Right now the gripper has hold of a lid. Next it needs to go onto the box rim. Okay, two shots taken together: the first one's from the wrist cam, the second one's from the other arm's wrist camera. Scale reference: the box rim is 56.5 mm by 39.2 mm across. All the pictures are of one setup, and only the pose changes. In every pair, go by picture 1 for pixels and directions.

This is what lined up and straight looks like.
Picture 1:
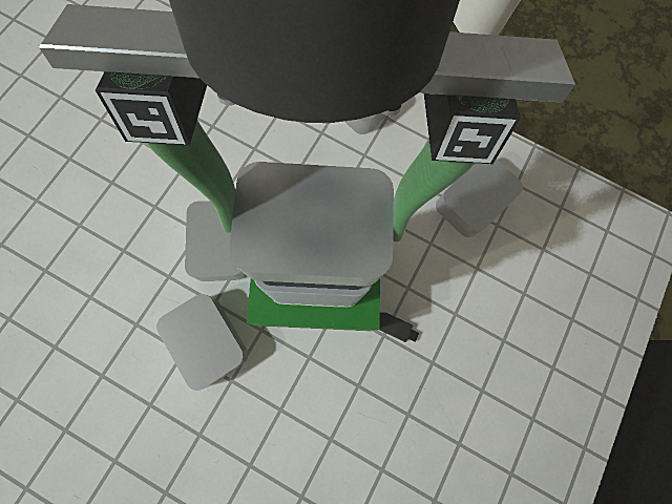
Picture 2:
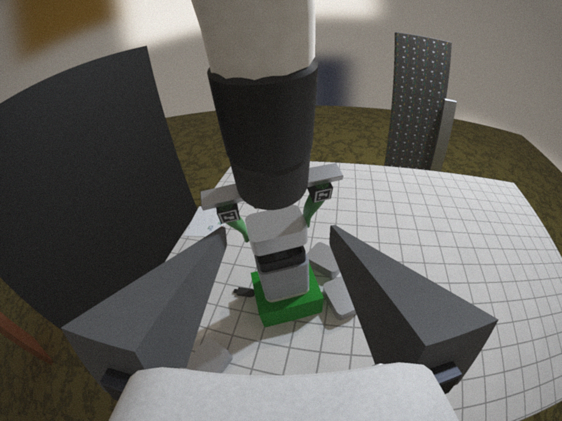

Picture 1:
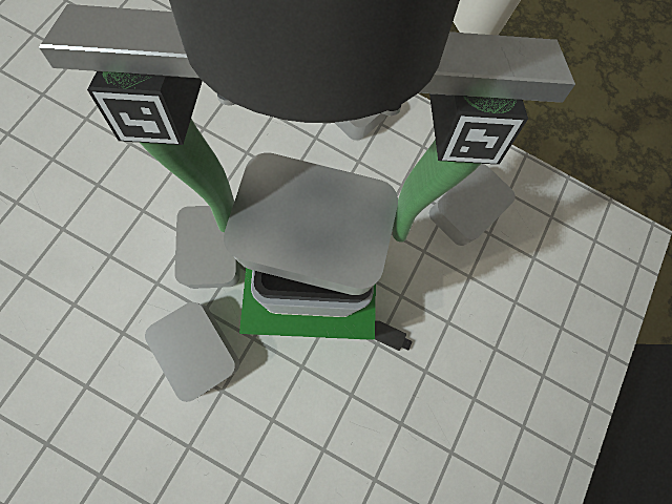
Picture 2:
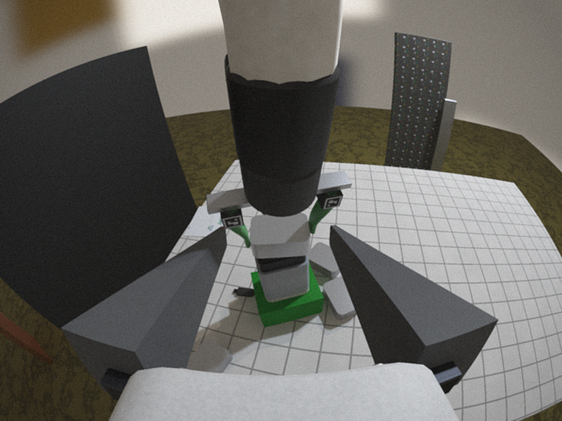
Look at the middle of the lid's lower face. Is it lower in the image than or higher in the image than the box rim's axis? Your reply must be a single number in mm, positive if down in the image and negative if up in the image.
-7.1
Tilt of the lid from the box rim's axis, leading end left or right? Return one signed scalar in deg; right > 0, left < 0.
+2.5
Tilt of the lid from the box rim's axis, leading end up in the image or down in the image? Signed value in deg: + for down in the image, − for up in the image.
+0.1
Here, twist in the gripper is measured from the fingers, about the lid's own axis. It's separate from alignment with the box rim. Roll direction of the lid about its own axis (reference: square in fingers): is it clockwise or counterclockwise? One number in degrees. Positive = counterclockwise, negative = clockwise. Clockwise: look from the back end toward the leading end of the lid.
-11.3
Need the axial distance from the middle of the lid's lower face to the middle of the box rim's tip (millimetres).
16.8 mm

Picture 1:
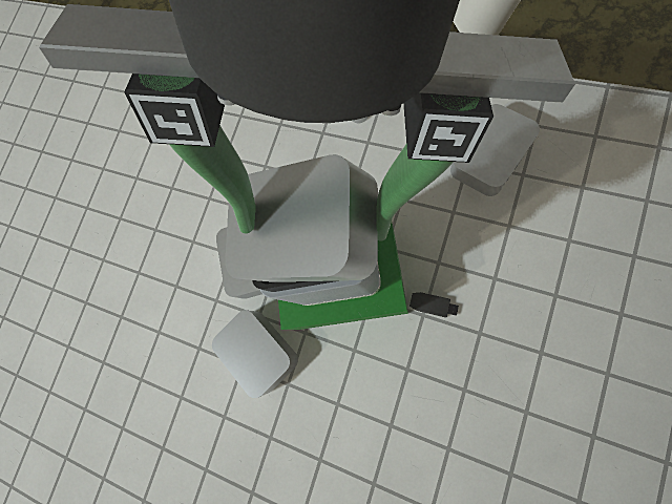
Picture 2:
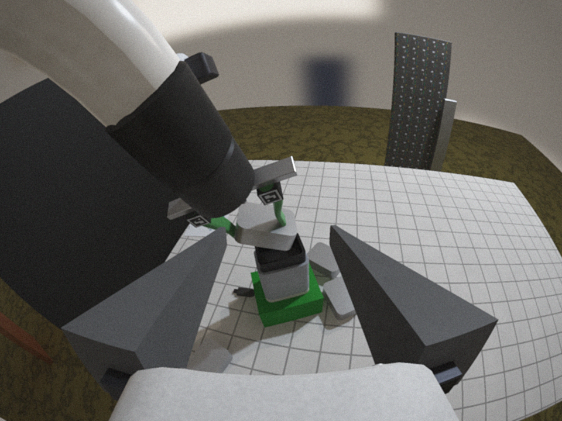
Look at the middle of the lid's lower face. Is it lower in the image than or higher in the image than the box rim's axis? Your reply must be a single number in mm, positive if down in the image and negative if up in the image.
0.0
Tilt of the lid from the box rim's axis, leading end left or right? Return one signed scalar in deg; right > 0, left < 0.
+20.9
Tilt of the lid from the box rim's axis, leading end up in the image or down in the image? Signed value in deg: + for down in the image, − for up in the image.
-2.3
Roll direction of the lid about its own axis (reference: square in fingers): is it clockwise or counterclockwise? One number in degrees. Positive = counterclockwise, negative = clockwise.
+2.0
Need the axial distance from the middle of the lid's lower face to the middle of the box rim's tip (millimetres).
27.5 mm
